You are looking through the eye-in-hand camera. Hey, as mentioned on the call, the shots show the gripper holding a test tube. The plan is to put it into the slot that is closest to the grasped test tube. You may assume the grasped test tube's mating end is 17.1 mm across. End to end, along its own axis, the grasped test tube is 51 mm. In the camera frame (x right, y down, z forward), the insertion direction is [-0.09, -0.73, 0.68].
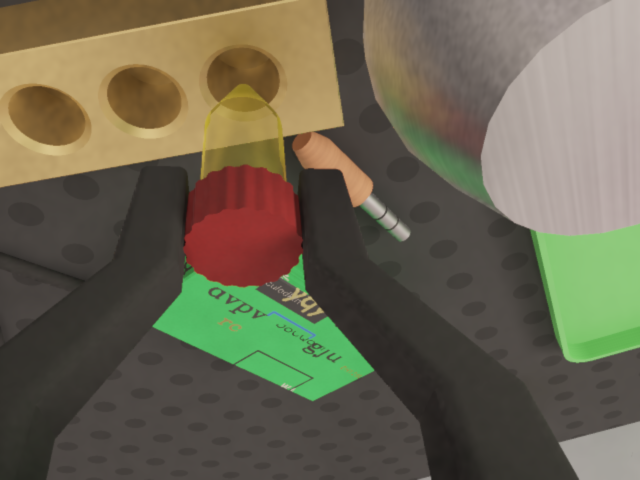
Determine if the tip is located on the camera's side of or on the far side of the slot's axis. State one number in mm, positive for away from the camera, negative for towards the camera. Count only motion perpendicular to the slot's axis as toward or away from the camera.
0.0

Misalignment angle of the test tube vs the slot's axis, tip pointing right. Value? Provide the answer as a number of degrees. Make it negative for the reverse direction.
0

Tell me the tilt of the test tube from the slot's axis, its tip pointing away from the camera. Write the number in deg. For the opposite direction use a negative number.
0

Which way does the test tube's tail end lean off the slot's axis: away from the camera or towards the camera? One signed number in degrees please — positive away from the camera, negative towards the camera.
0
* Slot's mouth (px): [243, 85]
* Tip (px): [243, 91]
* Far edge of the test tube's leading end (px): [243, 99]
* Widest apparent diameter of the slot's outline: 74 px
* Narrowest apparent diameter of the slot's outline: 64 px
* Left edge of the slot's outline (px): [206, 83]
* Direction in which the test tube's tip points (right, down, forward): [-0.09, -0.73, 0.68]
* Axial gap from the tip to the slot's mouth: 2.9 mm
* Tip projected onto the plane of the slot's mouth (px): [243, 85]
